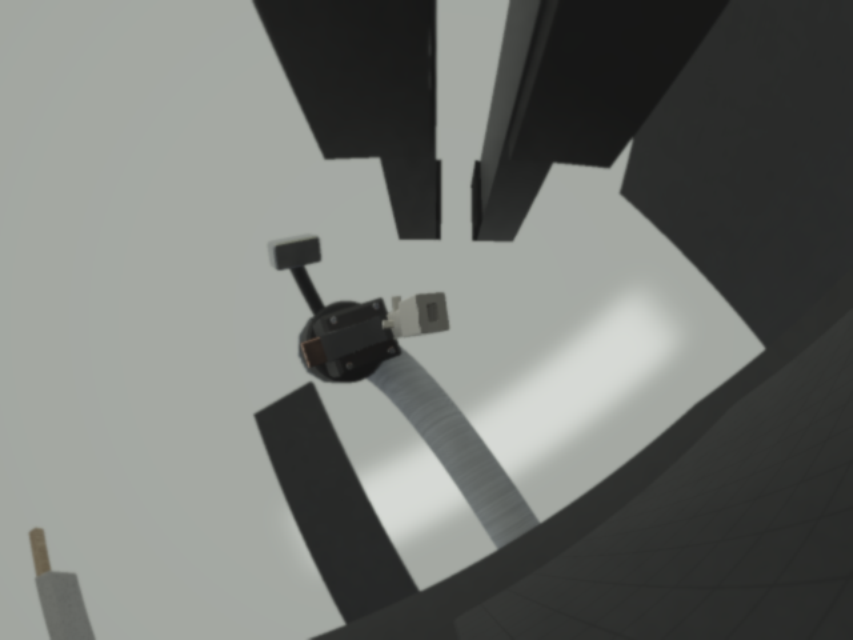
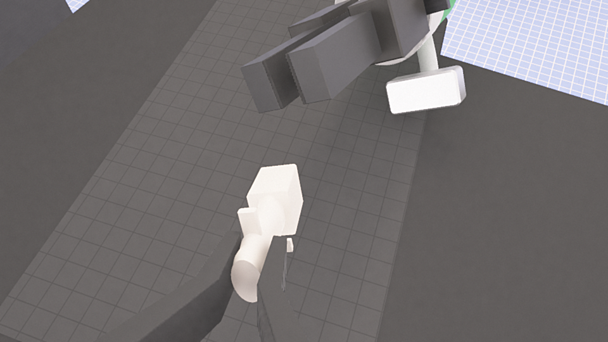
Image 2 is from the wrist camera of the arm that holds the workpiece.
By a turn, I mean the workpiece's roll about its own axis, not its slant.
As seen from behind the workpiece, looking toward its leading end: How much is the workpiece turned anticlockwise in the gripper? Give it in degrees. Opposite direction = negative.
12.2
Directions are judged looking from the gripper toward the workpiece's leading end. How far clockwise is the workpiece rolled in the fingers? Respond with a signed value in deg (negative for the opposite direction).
-12.2
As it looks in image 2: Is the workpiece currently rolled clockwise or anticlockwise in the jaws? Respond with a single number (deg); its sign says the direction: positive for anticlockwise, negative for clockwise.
12.2
